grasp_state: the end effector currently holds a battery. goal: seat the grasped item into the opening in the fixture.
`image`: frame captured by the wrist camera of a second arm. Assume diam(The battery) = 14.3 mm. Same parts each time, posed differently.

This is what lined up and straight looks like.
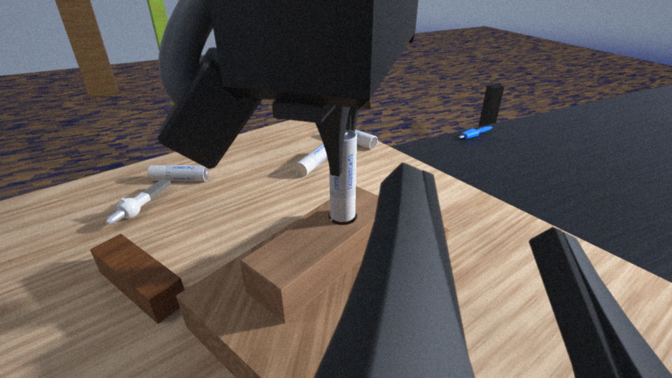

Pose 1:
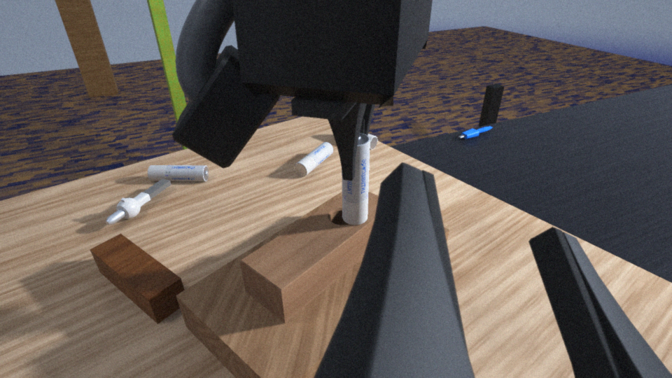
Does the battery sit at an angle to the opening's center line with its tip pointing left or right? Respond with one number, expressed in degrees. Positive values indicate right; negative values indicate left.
+1
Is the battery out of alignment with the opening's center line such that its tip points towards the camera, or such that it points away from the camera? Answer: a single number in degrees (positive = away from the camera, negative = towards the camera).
+3
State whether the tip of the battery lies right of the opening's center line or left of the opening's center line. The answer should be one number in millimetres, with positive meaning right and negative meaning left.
+7
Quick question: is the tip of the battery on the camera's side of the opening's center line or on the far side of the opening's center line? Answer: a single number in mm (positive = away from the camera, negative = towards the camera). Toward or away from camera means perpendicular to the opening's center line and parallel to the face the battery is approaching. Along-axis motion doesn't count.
-2

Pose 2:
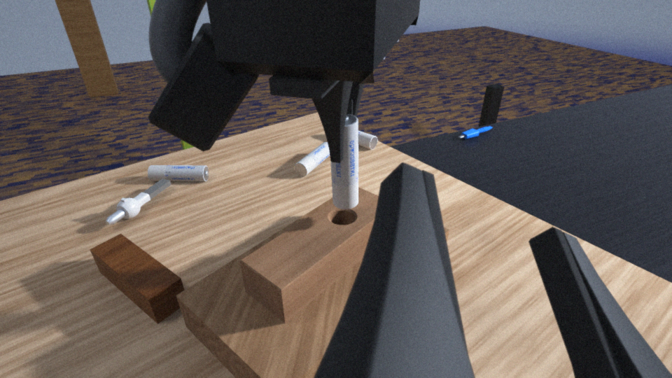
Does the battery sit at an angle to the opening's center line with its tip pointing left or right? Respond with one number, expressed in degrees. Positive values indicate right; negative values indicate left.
+2
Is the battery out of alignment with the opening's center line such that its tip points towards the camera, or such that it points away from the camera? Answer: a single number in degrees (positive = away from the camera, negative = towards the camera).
+3
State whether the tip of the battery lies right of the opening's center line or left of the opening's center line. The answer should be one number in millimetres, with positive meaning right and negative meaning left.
+2
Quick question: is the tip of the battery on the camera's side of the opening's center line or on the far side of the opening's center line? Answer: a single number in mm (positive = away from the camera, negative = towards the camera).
-1

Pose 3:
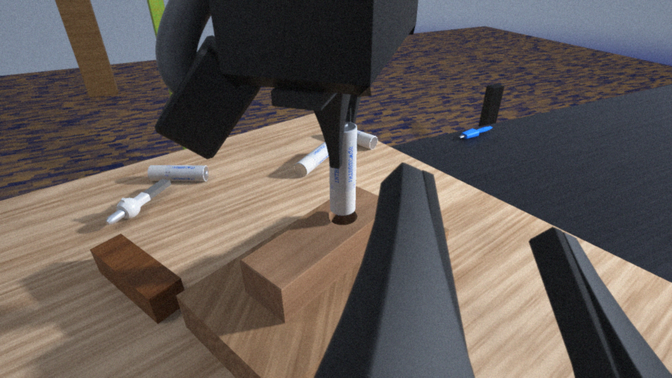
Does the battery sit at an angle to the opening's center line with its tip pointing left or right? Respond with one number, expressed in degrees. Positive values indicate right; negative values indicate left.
0
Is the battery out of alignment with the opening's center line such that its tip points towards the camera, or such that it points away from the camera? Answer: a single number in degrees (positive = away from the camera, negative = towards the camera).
0
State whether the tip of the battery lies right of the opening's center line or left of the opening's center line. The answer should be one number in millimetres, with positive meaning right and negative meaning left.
0
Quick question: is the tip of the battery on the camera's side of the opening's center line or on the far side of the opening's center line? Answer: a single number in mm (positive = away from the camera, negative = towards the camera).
0
